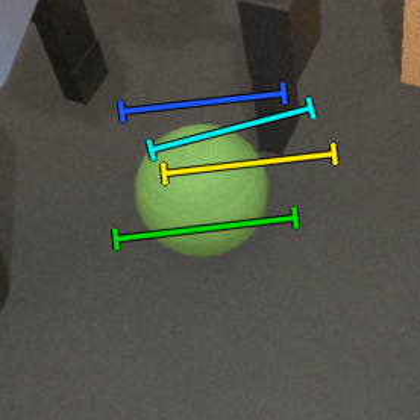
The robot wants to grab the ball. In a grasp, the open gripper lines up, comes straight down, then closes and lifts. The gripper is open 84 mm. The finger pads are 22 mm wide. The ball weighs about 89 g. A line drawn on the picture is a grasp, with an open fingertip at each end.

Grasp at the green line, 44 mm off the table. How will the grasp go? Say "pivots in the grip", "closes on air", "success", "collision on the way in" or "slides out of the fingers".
slides out of the fingers
